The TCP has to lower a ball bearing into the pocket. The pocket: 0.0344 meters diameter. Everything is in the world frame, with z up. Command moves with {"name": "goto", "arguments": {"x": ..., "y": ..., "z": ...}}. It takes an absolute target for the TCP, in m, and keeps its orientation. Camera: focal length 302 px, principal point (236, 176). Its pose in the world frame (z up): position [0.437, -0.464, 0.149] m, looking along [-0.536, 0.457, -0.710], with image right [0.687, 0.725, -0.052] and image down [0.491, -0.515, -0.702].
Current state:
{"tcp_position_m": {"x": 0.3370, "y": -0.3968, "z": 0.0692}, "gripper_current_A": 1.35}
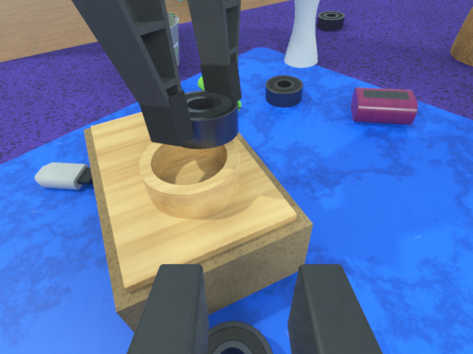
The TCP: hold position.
{"name": "goto", "arguments": {"x": 0.3370, "y": -0.3968, "z": 0.0692}}
